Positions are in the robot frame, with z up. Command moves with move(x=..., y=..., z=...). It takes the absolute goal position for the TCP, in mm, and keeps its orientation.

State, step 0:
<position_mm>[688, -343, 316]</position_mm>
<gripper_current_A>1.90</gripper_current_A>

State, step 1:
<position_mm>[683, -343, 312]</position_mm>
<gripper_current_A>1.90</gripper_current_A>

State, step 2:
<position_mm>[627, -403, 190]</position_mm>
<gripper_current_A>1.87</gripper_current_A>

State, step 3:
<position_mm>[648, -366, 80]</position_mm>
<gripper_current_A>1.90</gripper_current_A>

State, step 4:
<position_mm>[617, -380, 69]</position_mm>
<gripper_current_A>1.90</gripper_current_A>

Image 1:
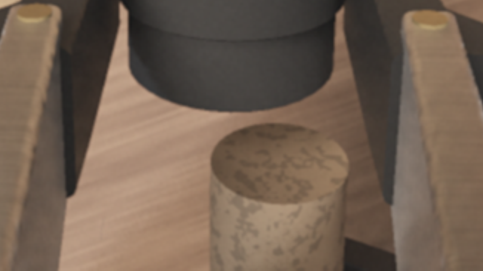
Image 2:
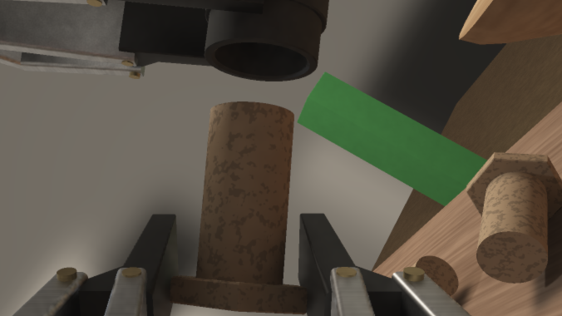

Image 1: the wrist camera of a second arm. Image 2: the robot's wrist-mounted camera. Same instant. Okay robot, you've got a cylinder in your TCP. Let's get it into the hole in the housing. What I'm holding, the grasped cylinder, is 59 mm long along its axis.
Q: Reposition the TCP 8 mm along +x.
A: move(x=625, y=-380, z=69)
